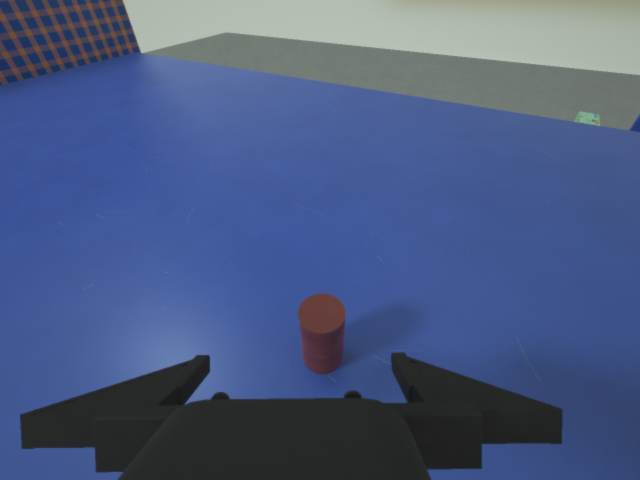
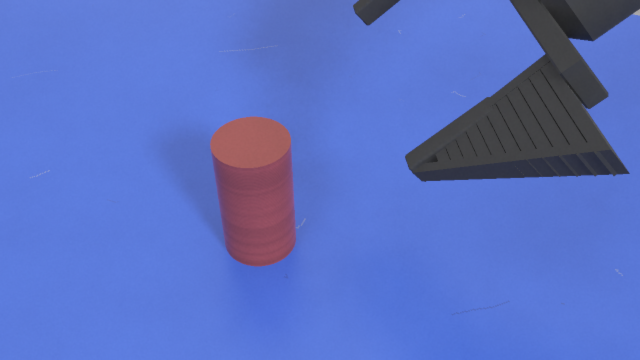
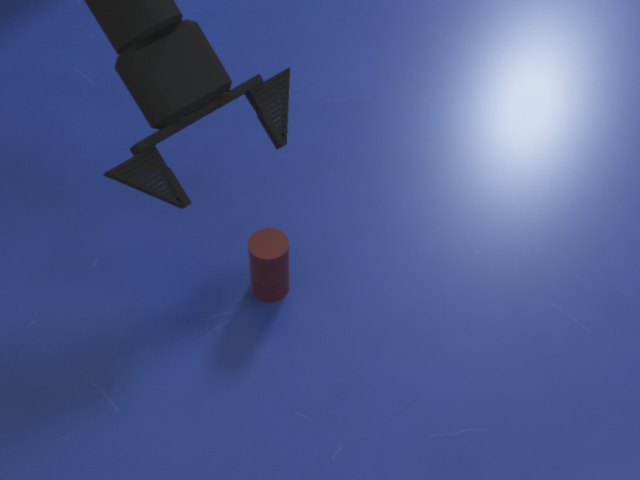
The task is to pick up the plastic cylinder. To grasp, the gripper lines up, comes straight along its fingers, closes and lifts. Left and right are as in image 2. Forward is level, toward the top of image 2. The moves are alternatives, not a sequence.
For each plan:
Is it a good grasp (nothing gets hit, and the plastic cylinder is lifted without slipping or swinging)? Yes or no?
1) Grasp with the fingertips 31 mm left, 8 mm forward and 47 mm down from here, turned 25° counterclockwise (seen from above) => No
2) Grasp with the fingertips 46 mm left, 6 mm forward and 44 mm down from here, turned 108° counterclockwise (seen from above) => Yes
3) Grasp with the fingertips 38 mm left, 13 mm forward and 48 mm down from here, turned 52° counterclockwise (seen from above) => No
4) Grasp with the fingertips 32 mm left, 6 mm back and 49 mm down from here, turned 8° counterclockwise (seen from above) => No
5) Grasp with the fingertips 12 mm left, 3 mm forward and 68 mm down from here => No
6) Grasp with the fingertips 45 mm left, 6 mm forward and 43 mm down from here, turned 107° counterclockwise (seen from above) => Yes
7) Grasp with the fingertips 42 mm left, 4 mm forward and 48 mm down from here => Yes
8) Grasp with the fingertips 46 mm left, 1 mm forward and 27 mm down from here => Yes
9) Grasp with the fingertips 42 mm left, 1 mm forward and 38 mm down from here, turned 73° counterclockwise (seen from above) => Yes
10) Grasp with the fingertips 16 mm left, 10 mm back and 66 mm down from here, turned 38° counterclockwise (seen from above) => No
